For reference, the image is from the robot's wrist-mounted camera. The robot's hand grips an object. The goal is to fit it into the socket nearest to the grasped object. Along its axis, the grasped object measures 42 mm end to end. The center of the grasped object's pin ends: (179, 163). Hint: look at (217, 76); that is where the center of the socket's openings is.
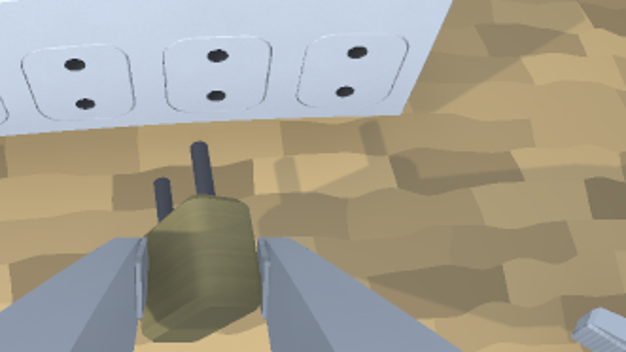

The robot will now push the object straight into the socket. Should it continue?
Not yet. Swing the object's rear end 4° left, pivoting on its tip. Turn it 31° counterclockwise, as seen from its rear end. Move the object 11.4 mm right and 3.0 mm to the far side. Then slide it straight in.
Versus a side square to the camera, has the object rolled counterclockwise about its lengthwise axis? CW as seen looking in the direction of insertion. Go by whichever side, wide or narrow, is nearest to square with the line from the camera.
no
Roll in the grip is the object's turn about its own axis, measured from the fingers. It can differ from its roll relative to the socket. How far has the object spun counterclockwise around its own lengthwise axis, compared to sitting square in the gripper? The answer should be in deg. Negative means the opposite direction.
-31
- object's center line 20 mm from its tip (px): (189, 236)
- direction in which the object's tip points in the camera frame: [-0.13, -0.93, 0.35]
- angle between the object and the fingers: 52°
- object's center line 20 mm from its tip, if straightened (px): (183, 237)
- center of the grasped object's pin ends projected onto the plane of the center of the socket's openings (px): (174, 73)
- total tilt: 4°
